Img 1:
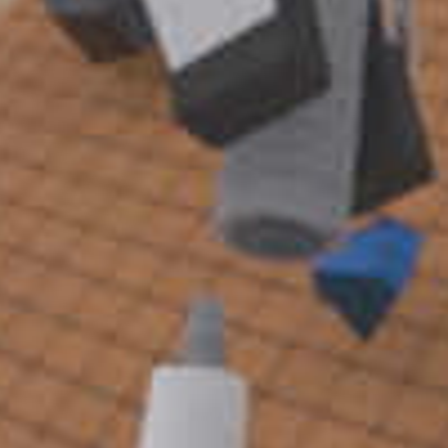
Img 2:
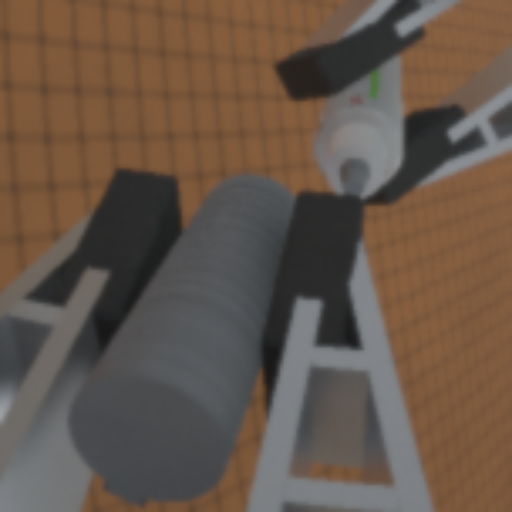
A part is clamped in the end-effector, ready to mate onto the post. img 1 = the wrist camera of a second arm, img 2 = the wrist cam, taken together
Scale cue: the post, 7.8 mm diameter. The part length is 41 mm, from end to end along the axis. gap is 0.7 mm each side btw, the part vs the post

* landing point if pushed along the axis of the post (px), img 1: [269, 338]
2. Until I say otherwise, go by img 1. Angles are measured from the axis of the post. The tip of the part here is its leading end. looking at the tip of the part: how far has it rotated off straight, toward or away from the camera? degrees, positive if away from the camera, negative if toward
-3°
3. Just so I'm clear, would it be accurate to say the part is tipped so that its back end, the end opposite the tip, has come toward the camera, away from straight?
No
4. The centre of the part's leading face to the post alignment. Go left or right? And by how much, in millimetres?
5.0 mm left
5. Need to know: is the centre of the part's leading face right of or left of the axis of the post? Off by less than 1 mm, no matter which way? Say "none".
right
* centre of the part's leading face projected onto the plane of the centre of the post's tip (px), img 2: [264, 194]
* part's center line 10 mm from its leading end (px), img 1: [290, 135]
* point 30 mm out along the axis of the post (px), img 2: [338, 305]
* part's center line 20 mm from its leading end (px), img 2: [211, 308]
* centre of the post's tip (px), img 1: [209, 301]
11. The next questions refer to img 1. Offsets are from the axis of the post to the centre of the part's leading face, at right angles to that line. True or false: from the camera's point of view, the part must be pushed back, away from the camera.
False
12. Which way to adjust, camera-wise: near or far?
Near.
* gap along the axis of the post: 8.6 mm
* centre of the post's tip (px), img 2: [353, 188]
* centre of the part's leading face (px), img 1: [279, 240]
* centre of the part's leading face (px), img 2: [253, 222]
